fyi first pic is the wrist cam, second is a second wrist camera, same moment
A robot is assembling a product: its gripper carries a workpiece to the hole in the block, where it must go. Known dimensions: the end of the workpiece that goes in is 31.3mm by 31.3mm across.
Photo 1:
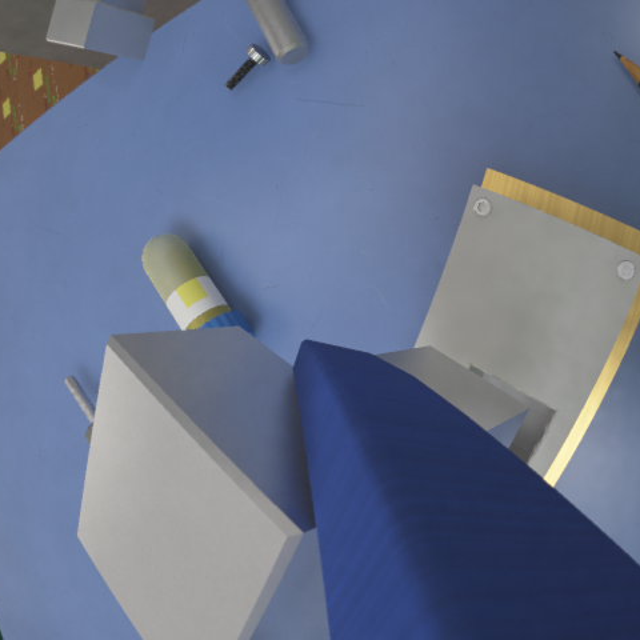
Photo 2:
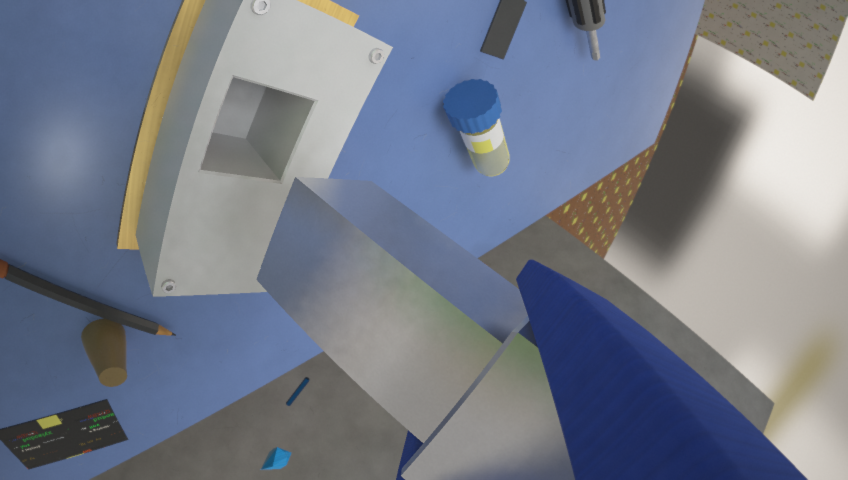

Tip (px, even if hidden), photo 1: (455, 427)
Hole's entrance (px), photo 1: (491, 431)
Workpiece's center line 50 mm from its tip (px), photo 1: (330, 478)
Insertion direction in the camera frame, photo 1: [0.67, -0.13, 0.73]
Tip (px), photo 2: (312, 225)
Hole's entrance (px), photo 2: (258, 134)
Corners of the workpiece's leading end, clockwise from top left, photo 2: (294, 178), (364, 182), (327, 260), (258, 272)
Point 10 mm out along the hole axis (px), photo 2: (269, 147)
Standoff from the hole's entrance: 37 mm
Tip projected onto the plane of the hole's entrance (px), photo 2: (264, 165)
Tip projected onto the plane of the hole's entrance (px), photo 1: (488, 392)
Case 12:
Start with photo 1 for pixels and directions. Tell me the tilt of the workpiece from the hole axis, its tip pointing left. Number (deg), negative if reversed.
-11
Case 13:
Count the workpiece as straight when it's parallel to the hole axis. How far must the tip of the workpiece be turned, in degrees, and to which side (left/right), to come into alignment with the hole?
11 degrees, left
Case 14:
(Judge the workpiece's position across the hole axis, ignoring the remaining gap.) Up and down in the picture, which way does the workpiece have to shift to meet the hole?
Down
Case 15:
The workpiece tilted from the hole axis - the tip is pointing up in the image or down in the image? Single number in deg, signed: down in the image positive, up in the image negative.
3
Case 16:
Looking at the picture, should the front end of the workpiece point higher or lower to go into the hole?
higher
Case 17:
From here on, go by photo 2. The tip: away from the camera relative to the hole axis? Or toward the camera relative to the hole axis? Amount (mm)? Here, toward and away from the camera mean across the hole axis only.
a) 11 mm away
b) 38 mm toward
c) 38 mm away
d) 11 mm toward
a
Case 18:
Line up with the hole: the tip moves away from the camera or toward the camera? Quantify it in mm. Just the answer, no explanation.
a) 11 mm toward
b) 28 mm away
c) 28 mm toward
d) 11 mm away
a
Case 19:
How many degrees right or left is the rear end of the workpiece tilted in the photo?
6° right.
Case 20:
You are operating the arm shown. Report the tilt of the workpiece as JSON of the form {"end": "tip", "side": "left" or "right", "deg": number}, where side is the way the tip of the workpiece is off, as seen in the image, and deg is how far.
{"end": "tip", "side": "left", "deg": 6}
